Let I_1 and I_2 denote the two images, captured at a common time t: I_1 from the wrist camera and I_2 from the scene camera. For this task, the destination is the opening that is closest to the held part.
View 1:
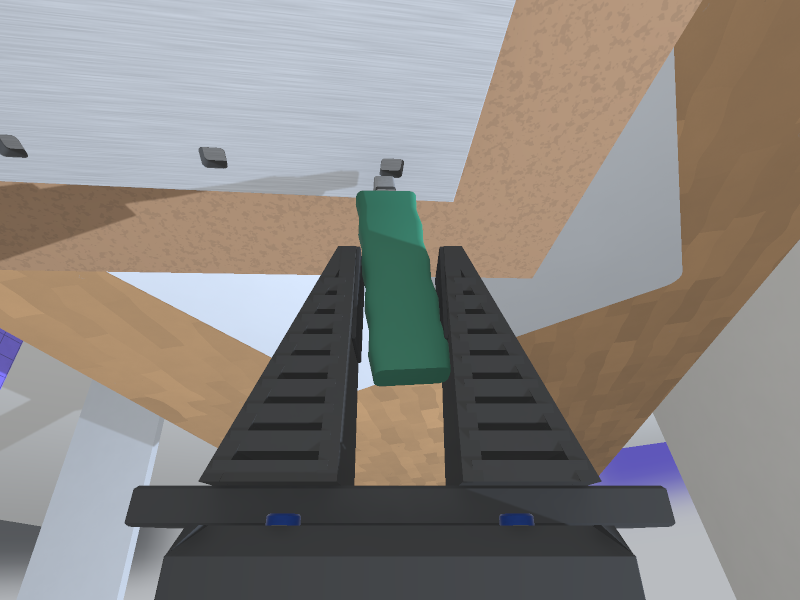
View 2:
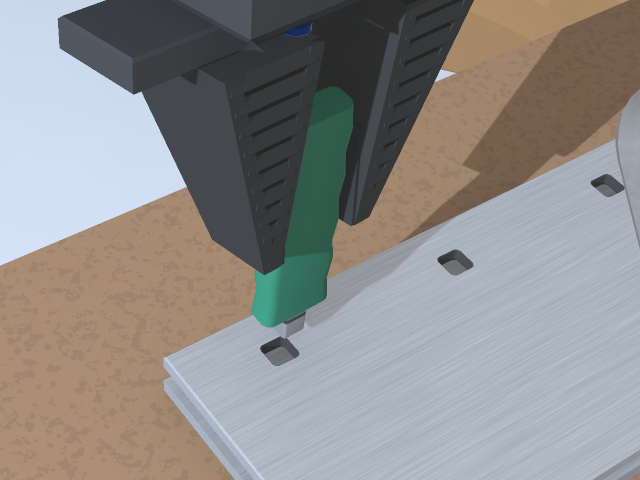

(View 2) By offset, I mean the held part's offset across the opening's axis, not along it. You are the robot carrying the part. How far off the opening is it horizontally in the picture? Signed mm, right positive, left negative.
+1 mm
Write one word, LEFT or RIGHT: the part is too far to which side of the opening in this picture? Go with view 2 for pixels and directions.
RIGHT
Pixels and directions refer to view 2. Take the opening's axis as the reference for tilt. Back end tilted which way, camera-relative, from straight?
Toward the camera.
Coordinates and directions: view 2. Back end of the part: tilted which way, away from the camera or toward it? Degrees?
Toward the camera, 3°
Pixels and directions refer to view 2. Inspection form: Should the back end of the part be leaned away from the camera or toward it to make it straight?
The back end should be leaned 3° away from the camera.
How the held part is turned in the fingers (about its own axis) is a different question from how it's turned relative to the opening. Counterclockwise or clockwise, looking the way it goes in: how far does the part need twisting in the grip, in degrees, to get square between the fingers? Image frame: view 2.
counterclockwise, 6 degrees
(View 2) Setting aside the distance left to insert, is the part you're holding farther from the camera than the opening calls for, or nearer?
Farther
